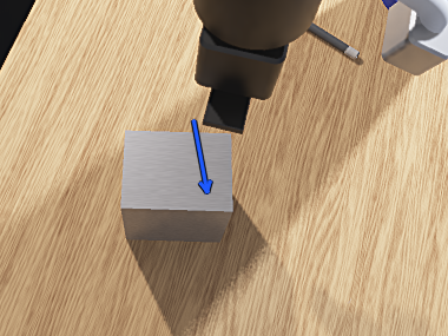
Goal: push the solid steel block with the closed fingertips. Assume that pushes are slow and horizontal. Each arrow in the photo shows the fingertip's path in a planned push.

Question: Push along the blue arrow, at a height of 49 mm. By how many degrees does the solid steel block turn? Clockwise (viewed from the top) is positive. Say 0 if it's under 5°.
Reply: 45
